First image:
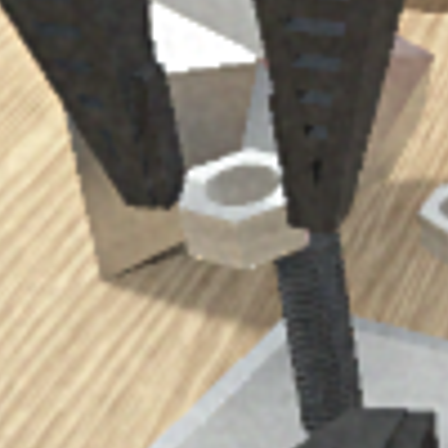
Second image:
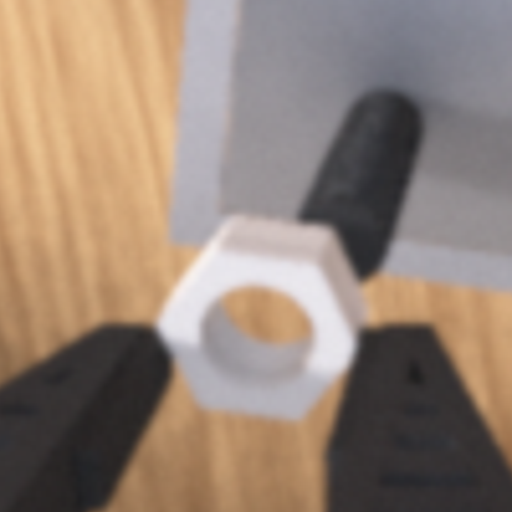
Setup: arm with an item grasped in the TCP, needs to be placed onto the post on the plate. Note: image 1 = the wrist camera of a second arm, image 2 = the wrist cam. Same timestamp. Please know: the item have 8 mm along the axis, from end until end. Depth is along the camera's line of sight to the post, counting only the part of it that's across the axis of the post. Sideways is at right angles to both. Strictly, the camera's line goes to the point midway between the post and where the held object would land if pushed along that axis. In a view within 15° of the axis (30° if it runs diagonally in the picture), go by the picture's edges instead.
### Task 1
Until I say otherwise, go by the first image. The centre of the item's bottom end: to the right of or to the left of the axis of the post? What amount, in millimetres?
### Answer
7 mm left

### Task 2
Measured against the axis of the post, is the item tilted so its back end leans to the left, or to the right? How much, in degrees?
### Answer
0°
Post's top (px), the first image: x=305, y=235
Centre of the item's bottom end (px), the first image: x=251, y=233
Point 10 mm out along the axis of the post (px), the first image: x=296, y=177
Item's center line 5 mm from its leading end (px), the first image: x=246, y=204
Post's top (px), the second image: x=338, y=245
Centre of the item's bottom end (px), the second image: x=276, y=295
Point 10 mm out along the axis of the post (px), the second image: x=321, y=291
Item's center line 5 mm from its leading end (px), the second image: x=265, y=319
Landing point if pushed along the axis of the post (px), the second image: x=280, y=285
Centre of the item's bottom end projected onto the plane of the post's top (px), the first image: x=253, y=246
